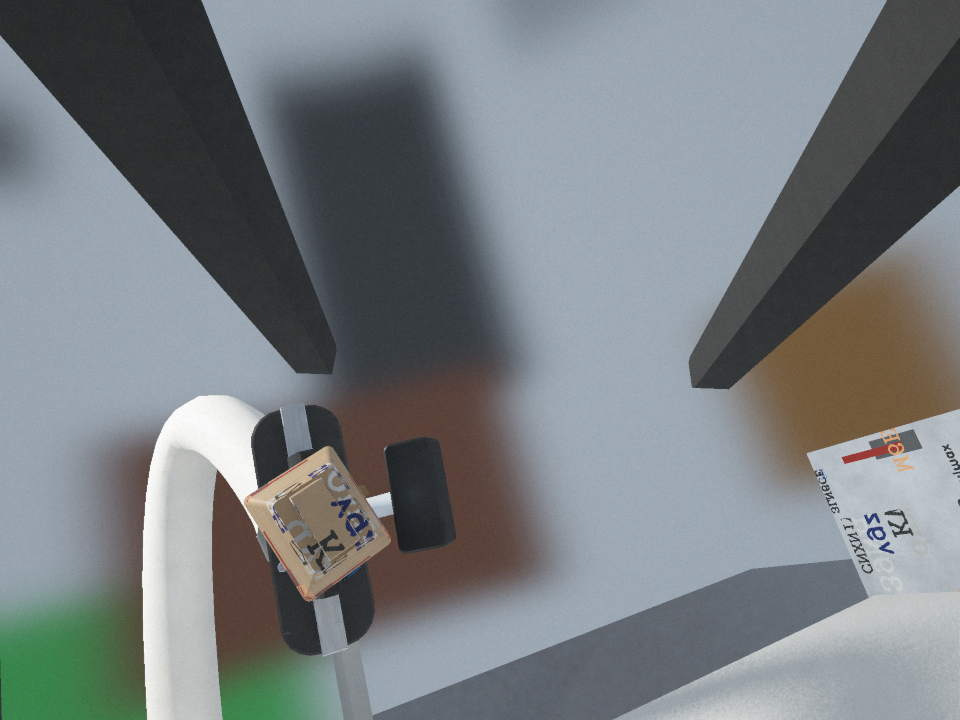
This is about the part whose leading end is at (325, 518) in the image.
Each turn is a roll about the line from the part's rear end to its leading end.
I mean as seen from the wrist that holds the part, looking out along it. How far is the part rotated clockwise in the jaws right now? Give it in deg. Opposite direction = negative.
22
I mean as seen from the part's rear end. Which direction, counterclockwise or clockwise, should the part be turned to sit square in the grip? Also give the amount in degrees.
counterclockwise, 22°
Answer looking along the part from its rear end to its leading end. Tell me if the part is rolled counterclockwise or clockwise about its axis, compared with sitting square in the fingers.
clockwise
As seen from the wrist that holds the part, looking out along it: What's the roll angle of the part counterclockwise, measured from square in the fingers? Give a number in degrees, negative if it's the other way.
-22
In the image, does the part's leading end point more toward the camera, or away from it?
toward
